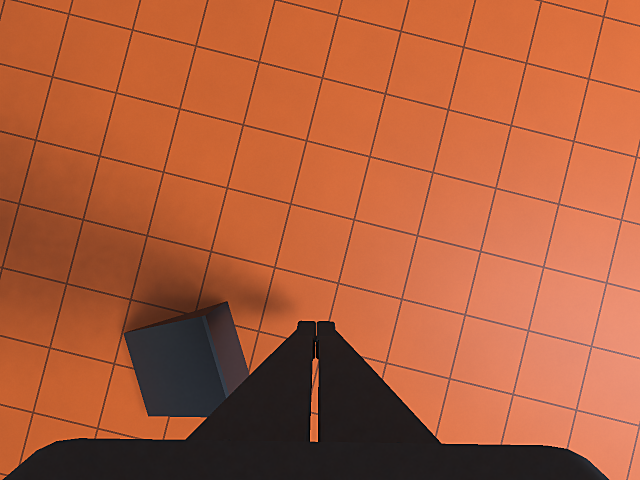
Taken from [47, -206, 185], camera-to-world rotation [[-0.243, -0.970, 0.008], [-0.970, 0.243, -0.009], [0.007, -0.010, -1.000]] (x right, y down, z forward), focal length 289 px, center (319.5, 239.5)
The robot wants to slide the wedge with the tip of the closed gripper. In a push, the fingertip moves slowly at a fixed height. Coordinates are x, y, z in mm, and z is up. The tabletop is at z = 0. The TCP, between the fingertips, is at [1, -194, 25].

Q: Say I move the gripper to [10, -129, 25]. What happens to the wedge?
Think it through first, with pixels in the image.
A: The push goes from [316, 330] to [197, 342].
In the image, it goes mostly left.
The center of mass is at [195, 360]. Projected to the push's height, it's at [185, 370].
The push's line passes above the center of mass.
Pushing left, above the center of mass, turns it counterclockwise.
Answer: It slides, and turns counterclockwise by about 20° (seen from above).

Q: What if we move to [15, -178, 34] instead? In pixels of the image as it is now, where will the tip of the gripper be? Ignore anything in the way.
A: [279, 315]

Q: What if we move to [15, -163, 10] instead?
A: [262, 311]

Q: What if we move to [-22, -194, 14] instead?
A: [325, 362]

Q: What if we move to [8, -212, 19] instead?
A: [344, 306]

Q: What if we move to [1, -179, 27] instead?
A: [289, 337]

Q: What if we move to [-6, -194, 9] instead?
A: [318, 332]

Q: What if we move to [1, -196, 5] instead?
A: [320, 319]

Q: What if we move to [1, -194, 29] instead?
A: [316, 331]
